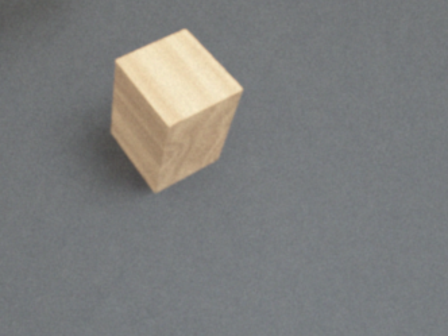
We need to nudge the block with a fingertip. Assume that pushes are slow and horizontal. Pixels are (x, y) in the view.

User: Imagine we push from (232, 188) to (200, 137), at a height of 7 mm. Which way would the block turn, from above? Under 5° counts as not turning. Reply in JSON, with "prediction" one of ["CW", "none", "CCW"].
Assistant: {"prediction": "CCW"}

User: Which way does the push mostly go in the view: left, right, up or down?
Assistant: up
